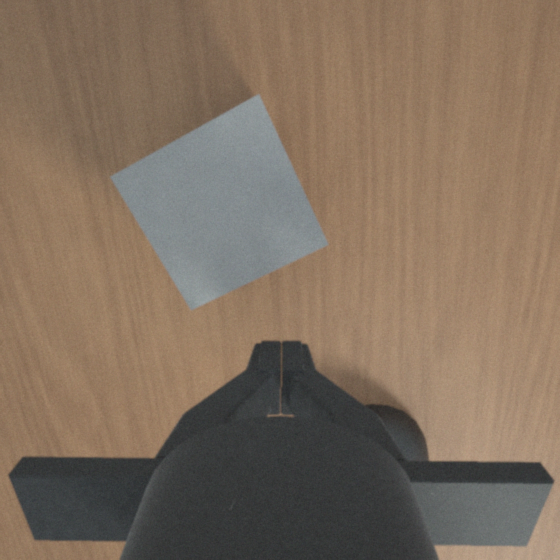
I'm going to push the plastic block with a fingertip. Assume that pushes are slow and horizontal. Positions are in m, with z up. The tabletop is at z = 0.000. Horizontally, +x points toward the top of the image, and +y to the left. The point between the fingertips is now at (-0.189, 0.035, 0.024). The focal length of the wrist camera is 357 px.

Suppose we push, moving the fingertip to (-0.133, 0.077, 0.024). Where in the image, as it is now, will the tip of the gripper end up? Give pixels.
(165, 222)

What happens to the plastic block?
It slides, and turns clockwise by about 55° (seen from above).
